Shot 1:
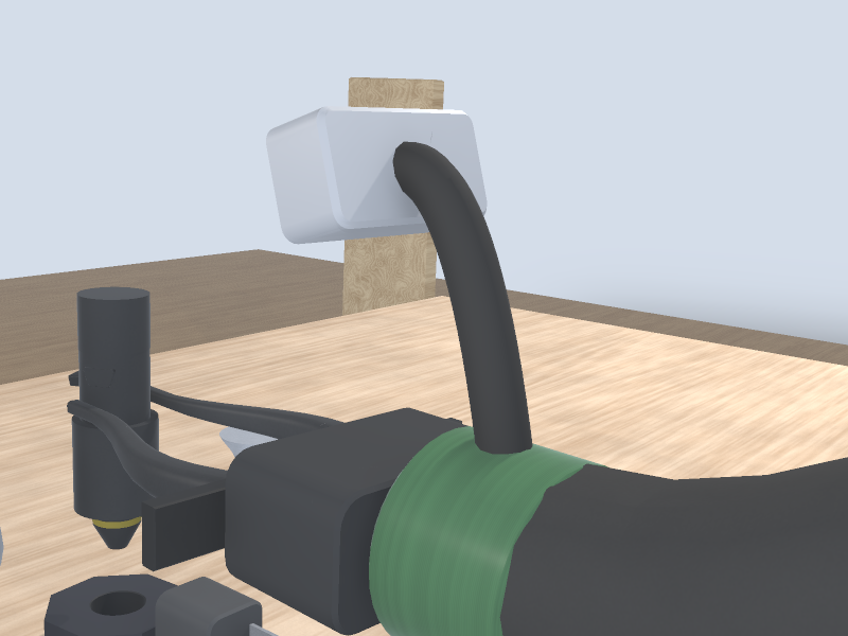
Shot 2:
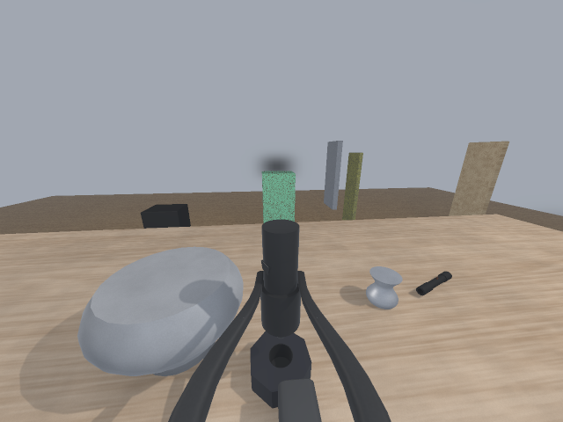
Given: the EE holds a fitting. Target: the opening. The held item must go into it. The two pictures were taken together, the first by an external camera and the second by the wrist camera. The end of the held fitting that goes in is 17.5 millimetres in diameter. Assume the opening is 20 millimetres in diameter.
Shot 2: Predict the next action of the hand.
It's lined up and straight, so push it straight in.

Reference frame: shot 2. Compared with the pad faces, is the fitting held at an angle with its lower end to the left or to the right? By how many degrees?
0°
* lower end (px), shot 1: (117, 545)
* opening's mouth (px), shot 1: (118, 602)
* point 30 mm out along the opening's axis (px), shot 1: (116, 527)
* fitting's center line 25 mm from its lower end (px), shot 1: (116, 481)
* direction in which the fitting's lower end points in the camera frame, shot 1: [-0.04, 0.98, 0.20]
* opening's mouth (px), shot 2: (280, 354)
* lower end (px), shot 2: (280, 334)
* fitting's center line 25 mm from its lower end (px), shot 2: (280, 310)
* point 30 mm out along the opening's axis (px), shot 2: (280, 327)
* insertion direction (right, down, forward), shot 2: [0.00, 0.95, 0.30]
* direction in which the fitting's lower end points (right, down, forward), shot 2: [0.00, 0.95, 0.30]
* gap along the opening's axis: 23.0 mm
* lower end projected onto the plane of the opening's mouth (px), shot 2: (280, 355)
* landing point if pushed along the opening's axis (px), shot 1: (118, 602)
